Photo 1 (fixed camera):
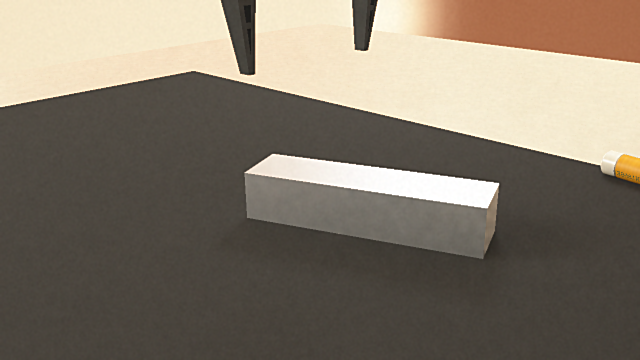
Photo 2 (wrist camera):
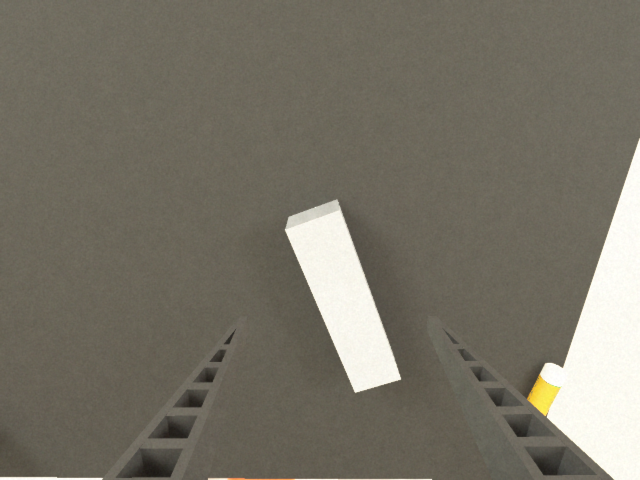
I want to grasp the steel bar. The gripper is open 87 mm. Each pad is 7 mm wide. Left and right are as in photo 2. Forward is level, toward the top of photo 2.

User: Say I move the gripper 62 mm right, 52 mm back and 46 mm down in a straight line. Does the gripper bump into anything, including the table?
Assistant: No.
